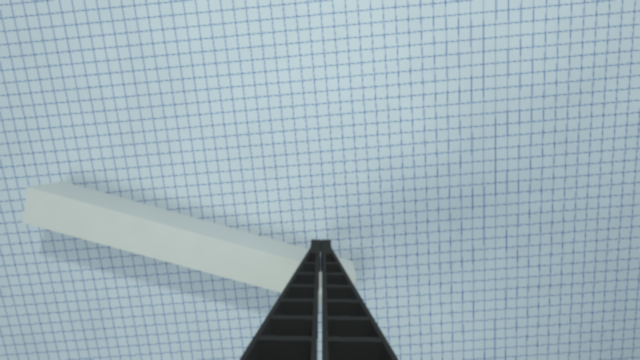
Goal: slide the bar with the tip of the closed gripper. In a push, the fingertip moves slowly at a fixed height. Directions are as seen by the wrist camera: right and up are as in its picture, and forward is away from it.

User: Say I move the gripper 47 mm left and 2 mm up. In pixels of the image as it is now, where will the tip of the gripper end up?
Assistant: [250, 244]

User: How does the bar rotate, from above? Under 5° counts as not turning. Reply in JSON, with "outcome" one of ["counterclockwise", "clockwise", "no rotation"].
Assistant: {"outcome": "no rotation"}
